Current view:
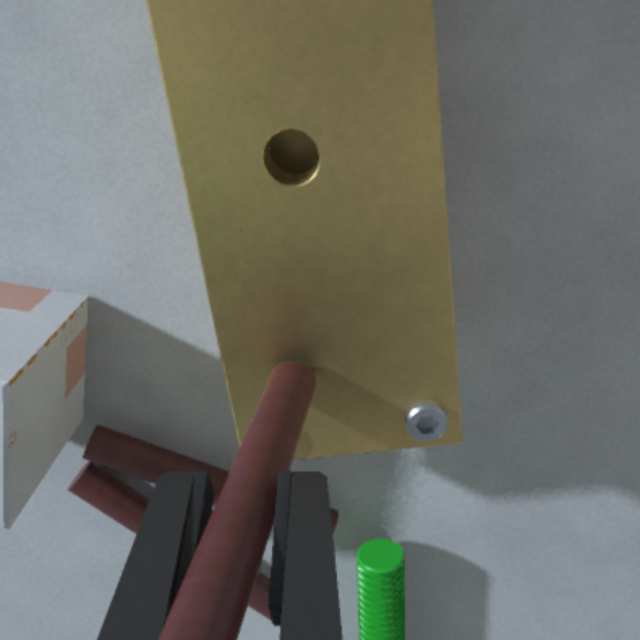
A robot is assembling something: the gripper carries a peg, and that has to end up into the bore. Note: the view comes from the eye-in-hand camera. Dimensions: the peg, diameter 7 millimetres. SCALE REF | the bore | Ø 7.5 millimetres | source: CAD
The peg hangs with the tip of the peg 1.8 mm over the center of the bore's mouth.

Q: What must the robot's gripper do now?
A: Swing the peg's rear end 6° right and 6° to the near side, pivoting on its leading end. Shift the peg 7 mm left and 32 mm to the near side. Then guide it straight in.
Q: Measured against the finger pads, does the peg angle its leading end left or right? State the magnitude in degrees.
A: right, 7°
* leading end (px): (293,380)
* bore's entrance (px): (291,158)
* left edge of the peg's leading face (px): (270,374)
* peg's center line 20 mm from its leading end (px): (261,468)
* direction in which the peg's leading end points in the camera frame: [0.12, -0.45, 0.88]
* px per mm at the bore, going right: 7.5
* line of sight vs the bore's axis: 12°
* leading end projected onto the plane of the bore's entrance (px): (294,375)
